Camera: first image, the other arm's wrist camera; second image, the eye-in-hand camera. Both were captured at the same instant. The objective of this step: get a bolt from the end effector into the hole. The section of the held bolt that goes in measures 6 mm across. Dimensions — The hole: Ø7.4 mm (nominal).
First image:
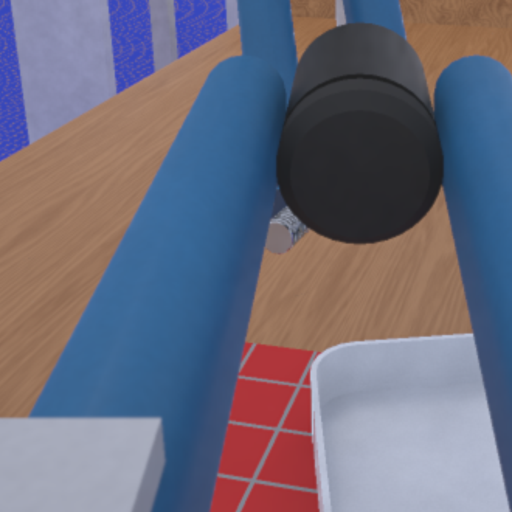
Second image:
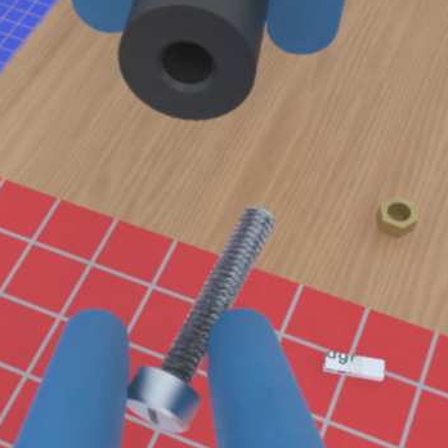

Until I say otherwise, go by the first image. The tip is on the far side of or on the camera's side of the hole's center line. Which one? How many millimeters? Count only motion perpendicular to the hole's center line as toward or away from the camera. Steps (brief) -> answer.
The first image: tip at (276, 238), hole at (359, 86)
The second image: tip at (260, 216), hole at (186, 67)
Let g be the gap along the axis, d the offset away from the first image's camera, and s the offset to the right in the first image
s ≈ -10.4 mm
In the first image it looks -25.1 mm out along the axis: 0.32 g - 0.94 d - 0.12 s = -25.1
In the second image it looks 20.0 mm out along the axis: 0.66 g + 0.71 d + 0.23 s = 20.0
Solving: g = 2.8 mm, d = 29.0 mm
=> far side, 29.0 mm

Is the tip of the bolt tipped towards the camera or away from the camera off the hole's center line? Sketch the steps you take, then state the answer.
Tip at (276, 238)
10 mm back along its center line: (297, 218)
If it were straight, that would be at (281, 210)
The difference has a component of 4.5 px away from the camera
At about 5.09 px/mm, that's 4.5 / 5.09 = 0.9 mm
Its tail end leans asin(0.9 / 10) = 5° that way, so its tip points towards the camera
=> towards

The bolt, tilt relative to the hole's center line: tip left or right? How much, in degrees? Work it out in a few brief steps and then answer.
Tip at (276, 238)
10 mm back along its center line: (297, 218)
If it were straight, that would be at (281, 210)
The difference has a component of 17.2 px right
At about 5.68 px/mm, that's 17.2 / 5.68 = 3.0 mm
Its tail end leans asin(3.0 / 10) = 17° that way, so its tip points left
=> left, 17 degrees
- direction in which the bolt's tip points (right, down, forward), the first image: [-0.29, 0.20, -0.94]
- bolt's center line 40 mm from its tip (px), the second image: (153, 416)
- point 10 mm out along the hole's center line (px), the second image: (173, 117)
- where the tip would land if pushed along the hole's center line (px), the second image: (262, 204)
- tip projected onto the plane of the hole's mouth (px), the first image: (274, 246)

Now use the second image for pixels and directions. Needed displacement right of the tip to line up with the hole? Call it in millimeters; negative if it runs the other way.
-16.0

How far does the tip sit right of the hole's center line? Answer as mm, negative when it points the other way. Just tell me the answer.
+16.0
